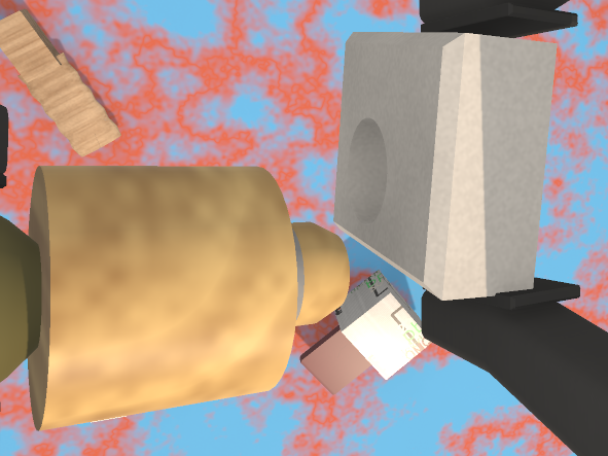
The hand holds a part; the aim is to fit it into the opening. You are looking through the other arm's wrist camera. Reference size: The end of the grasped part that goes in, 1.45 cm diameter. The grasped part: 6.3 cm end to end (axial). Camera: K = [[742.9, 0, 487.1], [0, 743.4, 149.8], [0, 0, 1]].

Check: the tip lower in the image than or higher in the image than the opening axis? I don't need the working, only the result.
lower

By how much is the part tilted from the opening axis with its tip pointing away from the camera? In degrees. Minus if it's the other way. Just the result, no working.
+5

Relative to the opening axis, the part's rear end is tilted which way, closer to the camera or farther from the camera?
closer

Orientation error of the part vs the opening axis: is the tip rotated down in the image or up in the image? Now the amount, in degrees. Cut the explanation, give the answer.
up, 1 degree

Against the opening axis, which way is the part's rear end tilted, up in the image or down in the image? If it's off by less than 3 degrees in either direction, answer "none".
none

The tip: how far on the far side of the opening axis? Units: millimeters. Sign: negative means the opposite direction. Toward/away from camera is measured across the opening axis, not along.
-1.7

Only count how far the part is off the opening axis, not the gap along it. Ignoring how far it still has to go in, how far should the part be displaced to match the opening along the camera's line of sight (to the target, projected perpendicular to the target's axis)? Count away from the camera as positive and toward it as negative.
+1.7 mm

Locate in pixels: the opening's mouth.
(366, 171)

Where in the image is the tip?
(334, 270)

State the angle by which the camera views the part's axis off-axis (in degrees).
66 degrees

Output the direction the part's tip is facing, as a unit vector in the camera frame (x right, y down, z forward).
[0.81, 0.02, 0.58]

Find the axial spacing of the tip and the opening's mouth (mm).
5.9 mm

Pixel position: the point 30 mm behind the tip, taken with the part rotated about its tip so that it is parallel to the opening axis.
(104, 284)
